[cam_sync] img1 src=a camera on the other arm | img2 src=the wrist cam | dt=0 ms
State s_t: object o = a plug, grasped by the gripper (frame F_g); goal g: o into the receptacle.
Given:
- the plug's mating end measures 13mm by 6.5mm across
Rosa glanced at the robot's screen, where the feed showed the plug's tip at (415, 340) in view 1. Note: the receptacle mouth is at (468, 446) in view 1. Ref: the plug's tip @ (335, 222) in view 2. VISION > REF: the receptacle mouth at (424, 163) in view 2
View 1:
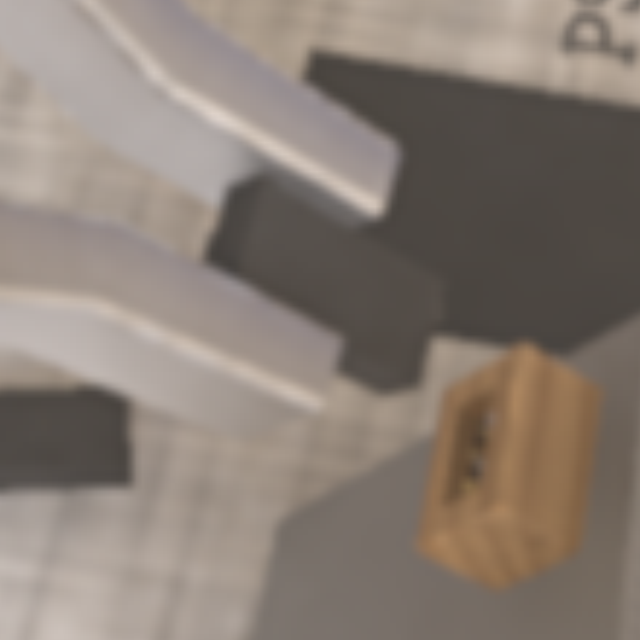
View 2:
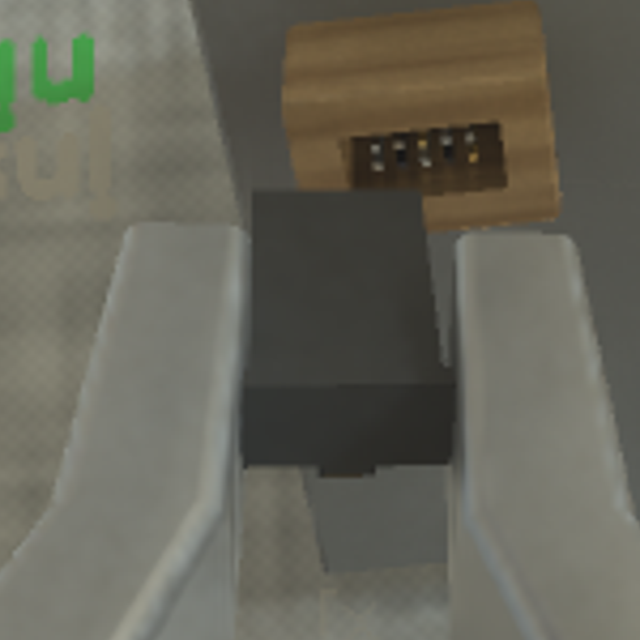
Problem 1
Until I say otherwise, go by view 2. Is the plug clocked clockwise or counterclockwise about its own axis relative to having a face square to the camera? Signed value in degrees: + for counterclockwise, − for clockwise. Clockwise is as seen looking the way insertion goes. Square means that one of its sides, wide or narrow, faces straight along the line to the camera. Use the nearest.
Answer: -4
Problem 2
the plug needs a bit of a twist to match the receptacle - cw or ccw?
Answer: ccw
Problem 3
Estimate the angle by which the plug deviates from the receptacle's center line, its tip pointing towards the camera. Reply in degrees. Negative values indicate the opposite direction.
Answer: -6
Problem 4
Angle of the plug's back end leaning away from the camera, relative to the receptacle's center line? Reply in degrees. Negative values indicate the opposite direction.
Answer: -6
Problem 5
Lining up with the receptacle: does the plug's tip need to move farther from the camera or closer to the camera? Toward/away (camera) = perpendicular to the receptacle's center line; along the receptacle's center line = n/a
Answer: farther
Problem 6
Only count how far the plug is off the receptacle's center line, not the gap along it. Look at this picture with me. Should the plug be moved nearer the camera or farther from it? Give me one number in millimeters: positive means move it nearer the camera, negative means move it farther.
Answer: -2.4 mm
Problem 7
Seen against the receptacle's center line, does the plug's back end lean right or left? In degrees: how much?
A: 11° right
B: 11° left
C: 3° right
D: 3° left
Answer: C
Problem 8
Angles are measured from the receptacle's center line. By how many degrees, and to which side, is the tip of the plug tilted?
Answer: 3° to the left
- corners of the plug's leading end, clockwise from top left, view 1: (409, 293), (447, 282), (422, 390), (384, 399)
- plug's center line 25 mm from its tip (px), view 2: (347, 415)
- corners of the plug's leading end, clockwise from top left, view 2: (251, 186), (420, 187), (417, 257), (252, 257)
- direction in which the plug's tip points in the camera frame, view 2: [-0.12, -0.56, 0.82]
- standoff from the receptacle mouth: 11.4 mm
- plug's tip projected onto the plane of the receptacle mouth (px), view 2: (338, 138)
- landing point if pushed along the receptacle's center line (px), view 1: (496, 384)
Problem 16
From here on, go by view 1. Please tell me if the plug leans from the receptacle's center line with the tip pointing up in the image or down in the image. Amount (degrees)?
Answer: 0°
